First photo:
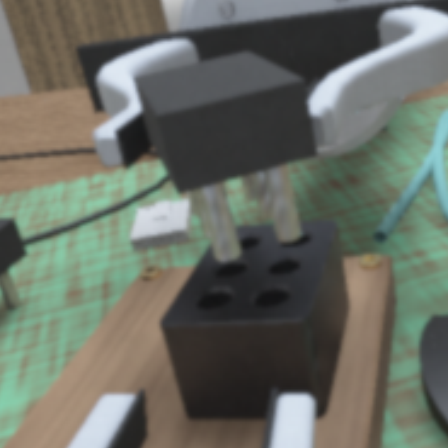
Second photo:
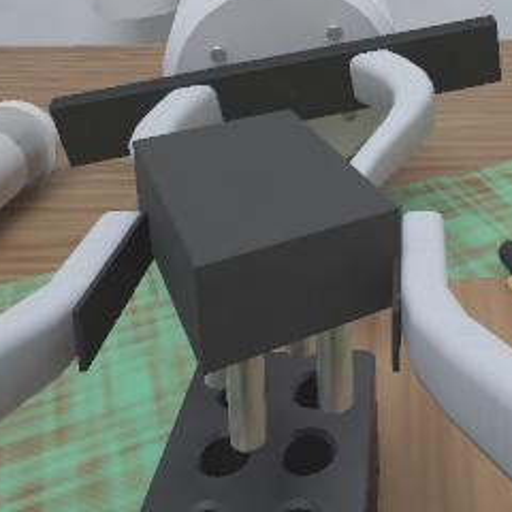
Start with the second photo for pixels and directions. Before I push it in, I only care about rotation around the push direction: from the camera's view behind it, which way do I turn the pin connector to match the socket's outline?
Clockwise
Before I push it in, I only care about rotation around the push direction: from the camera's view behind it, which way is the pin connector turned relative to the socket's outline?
Counterclockwise
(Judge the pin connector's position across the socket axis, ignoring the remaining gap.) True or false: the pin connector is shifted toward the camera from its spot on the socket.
False
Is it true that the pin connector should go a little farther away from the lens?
No
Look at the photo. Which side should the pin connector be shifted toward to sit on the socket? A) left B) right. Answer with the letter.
A
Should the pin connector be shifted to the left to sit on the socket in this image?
Yes
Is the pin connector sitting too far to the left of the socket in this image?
No
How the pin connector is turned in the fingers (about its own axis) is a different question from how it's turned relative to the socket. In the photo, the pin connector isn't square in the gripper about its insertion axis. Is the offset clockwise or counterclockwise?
Counterclockwise
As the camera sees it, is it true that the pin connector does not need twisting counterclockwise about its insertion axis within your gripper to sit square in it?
Yes
